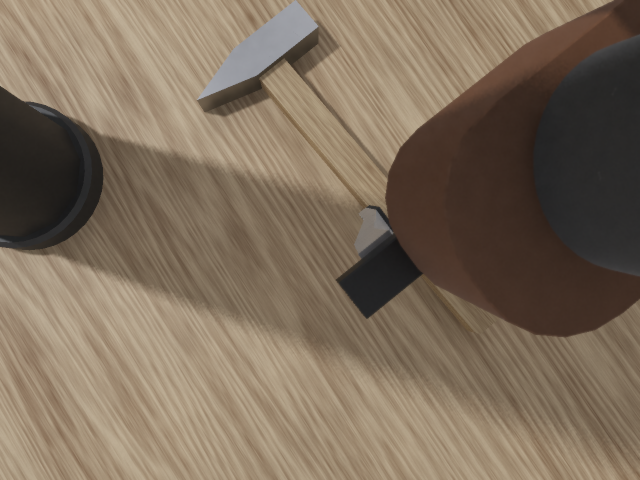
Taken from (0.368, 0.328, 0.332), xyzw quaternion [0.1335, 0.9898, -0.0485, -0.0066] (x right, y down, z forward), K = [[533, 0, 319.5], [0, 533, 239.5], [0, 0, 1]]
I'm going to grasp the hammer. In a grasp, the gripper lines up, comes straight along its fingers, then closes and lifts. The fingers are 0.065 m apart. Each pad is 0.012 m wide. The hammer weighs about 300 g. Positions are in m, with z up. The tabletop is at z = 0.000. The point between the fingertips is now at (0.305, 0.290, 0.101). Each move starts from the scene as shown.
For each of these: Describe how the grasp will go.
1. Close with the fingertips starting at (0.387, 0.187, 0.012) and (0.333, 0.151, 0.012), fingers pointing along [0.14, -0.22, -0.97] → A finger hits the hammer on the way in.
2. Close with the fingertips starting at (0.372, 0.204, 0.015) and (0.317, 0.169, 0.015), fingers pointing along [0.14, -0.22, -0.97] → It's held firmly, and lifts cleanly.
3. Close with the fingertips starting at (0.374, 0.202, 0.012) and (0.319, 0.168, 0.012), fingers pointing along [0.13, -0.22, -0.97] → It's held firmly, and lifts cleanly.
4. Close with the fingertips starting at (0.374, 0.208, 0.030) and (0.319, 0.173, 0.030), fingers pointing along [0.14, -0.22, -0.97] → The fingers miss it, and close on air.
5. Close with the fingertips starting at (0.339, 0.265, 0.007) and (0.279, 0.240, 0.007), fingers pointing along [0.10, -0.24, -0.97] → It swings in the fingers, since they grip too far from its center of mass.
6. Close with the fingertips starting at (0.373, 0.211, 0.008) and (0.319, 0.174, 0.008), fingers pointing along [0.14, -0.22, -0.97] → It's held firmly, and lifts cleanly.
